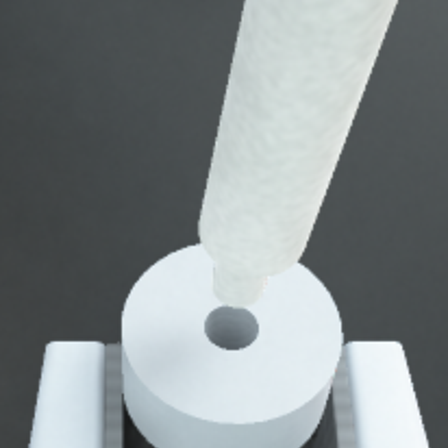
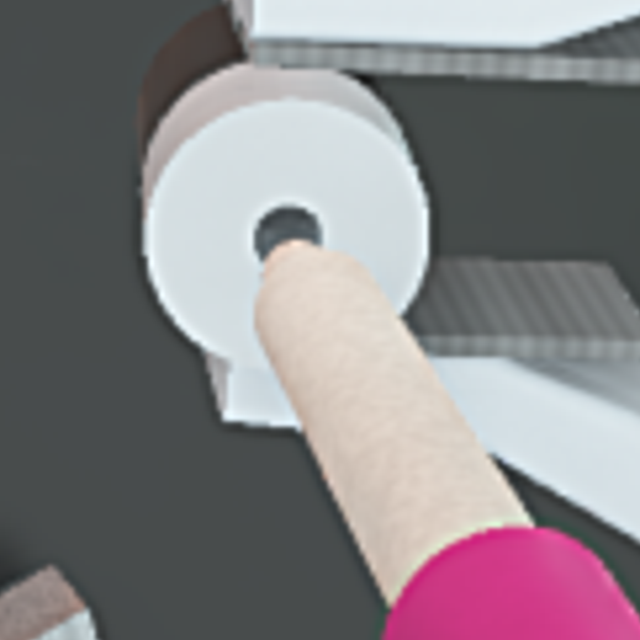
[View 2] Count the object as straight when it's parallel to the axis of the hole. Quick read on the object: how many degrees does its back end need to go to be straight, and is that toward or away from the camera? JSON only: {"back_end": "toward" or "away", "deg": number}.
{"back_end": "away", "deg": 2}
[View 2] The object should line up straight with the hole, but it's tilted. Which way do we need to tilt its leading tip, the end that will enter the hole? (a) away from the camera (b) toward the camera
b
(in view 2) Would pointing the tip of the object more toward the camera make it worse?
No
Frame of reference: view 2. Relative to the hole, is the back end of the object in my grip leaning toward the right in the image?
Yes
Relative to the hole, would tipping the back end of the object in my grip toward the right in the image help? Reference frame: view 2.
No
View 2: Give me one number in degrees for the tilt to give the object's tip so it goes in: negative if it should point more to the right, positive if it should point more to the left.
-6°
